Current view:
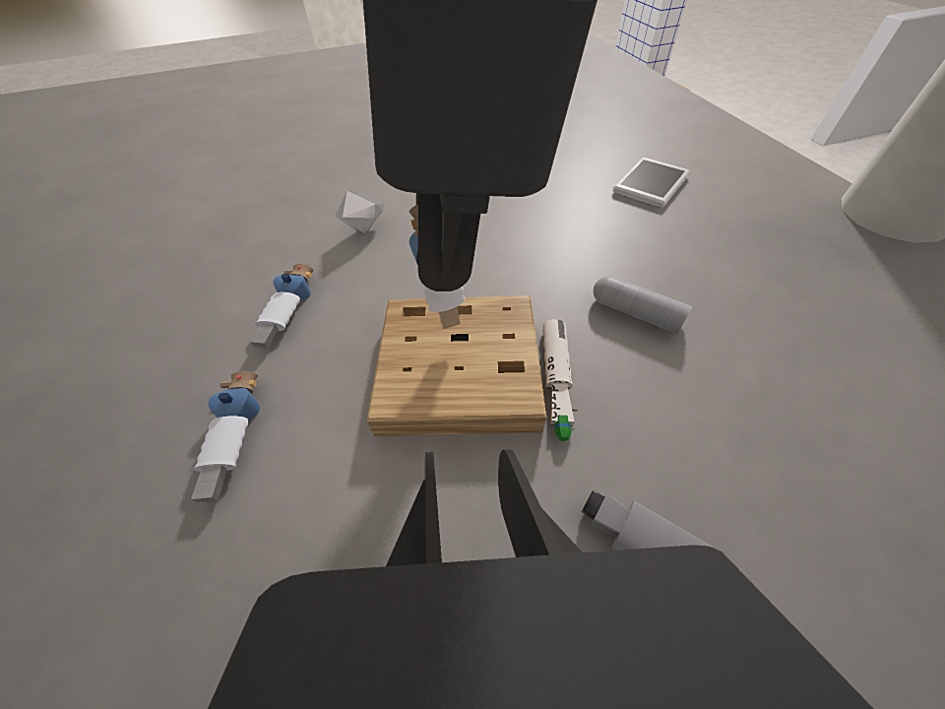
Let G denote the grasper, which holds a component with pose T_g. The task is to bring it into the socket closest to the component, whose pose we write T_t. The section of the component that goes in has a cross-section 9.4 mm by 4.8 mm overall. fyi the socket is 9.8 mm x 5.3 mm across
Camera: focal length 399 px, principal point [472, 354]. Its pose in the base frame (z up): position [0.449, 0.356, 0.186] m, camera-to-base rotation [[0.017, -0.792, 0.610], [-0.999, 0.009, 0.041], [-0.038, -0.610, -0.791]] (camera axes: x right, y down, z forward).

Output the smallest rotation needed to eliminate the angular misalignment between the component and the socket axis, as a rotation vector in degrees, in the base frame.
[3, 0, 0]

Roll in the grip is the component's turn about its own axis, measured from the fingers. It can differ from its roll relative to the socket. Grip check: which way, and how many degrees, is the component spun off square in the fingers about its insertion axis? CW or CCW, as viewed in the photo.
CCW 12°

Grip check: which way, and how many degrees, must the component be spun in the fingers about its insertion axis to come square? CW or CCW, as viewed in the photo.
CW 12°

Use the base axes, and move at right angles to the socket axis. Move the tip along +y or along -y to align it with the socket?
-y

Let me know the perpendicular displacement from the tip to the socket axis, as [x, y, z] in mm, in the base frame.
[0.1, -4.0, 0.0]

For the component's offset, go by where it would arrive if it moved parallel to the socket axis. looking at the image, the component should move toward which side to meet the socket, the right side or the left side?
the right side

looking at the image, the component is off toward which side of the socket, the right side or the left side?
the left side

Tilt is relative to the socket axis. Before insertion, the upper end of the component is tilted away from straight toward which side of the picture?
Left

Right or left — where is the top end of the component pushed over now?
It is pushed over to the left.

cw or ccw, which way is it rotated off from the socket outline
ccw

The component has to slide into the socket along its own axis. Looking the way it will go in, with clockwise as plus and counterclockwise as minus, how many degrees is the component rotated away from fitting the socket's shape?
-19°

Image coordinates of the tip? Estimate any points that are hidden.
[450, 323]

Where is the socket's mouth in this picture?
[459, 337]

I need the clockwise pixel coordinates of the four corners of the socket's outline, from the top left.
[450, 334], [468, 333], [468, 341], [450, 341]

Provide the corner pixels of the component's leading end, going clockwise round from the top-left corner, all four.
[441, 323], [457, 318], [459, 324], [443, 329]

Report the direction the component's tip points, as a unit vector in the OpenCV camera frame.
[0.10, 0.61, 0.79]

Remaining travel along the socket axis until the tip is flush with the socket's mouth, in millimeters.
11.6 mm

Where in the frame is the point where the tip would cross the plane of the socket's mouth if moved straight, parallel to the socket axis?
[452, 337]

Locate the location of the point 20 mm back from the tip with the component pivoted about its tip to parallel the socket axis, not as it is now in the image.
[447, 296]
